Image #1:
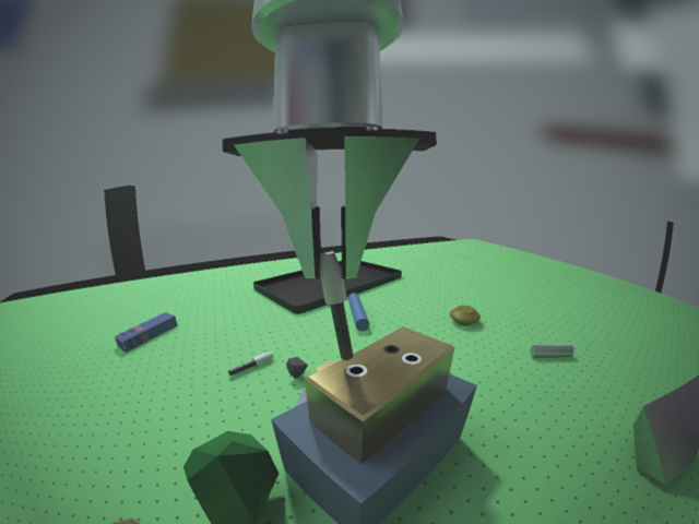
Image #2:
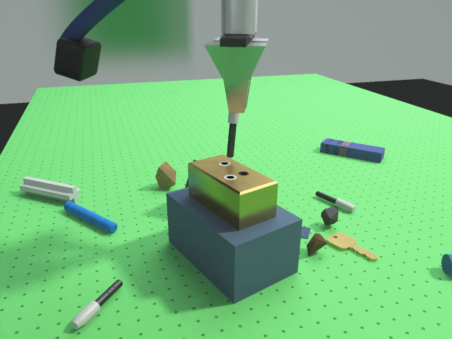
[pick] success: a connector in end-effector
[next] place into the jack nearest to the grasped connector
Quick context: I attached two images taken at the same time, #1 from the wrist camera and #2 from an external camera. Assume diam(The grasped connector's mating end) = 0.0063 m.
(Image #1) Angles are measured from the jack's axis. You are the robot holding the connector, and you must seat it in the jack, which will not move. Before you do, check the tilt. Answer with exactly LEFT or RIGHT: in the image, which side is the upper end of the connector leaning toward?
LEFT
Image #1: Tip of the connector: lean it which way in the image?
Left
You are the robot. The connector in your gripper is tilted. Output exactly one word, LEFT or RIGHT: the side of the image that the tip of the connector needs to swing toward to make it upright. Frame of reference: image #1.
LEFT
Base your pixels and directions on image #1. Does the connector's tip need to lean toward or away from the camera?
It needs to lean away from the camera.
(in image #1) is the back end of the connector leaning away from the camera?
yes
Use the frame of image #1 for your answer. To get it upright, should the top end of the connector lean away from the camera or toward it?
toward
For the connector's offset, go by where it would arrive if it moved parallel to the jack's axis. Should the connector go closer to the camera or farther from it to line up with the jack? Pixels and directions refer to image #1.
Closer
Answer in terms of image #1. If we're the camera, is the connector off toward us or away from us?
away from us
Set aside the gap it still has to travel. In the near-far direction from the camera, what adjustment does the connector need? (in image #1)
Move it nearer the camera.
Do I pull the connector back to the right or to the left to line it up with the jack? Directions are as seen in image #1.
right
